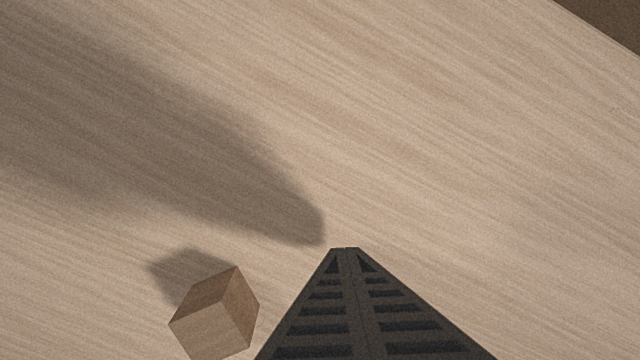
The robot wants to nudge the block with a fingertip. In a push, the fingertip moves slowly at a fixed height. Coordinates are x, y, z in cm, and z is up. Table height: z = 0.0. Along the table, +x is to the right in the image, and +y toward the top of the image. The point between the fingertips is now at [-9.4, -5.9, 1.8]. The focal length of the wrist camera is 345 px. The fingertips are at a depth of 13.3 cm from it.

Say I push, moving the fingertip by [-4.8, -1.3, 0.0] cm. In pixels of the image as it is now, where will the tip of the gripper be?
[221, 295]

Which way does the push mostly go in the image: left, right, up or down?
left

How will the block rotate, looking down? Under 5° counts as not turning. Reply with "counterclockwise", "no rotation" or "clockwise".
counterclockwise
